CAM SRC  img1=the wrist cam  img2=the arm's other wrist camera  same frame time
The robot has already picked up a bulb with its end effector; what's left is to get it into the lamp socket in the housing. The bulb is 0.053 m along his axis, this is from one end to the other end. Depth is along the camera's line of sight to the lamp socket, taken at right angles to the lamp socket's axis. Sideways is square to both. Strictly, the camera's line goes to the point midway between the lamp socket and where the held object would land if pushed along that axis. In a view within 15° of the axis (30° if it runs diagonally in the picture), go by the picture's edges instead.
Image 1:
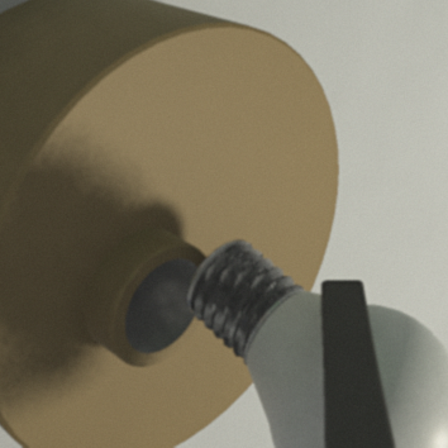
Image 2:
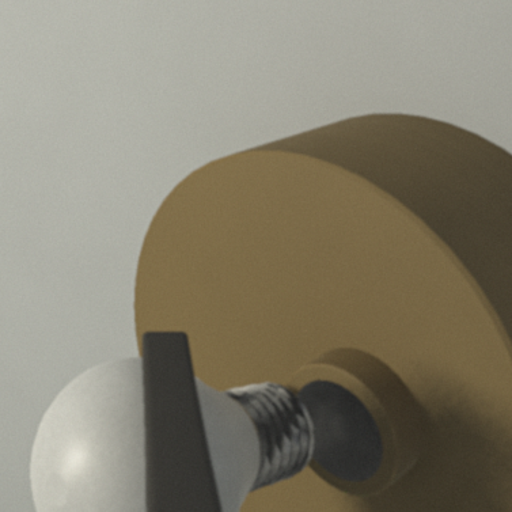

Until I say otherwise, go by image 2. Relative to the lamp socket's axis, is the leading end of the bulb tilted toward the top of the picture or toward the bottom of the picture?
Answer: down

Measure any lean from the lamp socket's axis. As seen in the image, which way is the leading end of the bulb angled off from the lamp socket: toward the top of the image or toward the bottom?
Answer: bottom

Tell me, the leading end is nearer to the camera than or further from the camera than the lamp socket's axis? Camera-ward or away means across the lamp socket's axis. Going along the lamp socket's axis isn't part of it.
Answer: further

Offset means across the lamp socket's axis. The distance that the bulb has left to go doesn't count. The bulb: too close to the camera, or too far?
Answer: Too far

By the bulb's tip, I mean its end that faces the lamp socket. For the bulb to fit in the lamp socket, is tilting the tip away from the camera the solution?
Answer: No
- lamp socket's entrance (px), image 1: [165, 305]
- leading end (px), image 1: [217, 274]
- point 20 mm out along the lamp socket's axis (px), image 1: [241, 354]
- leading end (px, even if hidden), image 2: [278, 428]
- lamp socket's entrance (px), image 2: [336, 430]
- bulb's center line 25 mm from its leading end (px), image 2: [188, 453]
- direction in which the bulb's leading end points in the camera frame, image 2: [0.72, 0.10, 0.69]
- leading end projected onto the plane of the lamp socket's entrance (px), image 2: [289, 421]
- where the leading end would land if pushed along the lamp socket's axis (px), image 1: [205, 267]

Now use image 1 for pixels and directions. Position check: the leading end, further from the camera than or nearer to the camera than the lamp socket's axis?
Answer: further

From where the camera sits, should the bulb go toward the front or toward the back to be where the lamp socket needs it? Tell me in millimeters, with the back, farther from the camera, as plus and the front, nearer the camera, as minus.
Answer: -4.4 mm
